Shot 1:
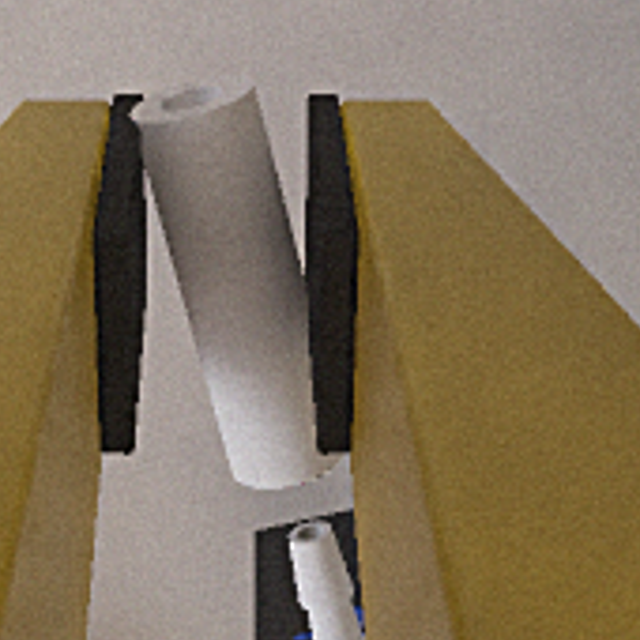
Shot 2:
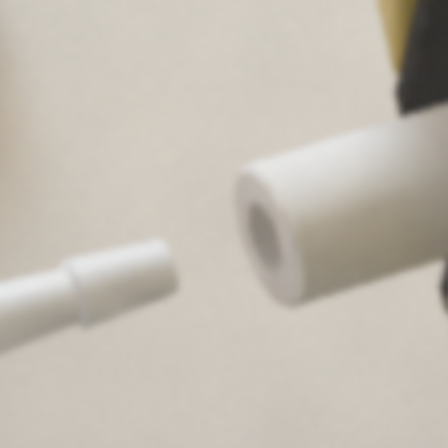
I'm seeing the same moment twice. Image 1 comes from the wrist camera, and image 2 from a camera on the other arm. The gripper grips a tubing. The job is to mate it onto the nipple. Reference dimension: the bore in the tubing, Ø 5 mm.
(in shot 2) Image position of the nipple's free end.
[167, 267]
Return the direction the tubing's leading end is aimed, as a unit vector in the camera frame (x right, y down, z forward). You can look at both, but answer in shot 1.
[0.25, 0.91, 0.33]
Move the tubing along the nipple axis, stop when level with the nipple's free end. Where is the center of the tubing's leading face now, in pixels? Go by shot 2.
[167, 268]
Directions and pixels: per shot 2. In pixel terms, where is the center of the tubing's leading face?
[264, 238]
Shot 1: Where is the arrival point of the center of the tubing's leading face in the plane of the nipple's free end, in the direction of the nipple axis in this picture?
[309, 532]
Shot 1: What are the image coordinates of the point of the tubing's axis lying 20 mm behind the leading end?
[229, 237]
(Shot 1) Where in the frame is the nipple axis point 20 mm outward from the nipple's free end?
[251, 316]
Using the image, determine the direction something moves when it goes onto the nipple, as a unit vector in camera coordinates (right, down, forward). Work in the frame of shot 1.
[0.25, 0.91, 0.33]
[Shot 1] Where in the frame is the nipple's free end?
[309, 532]
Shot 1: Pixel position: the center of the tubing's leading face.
[290, 460]
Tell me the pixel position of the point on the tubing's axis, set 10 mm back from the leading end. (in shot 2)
[405, 194]
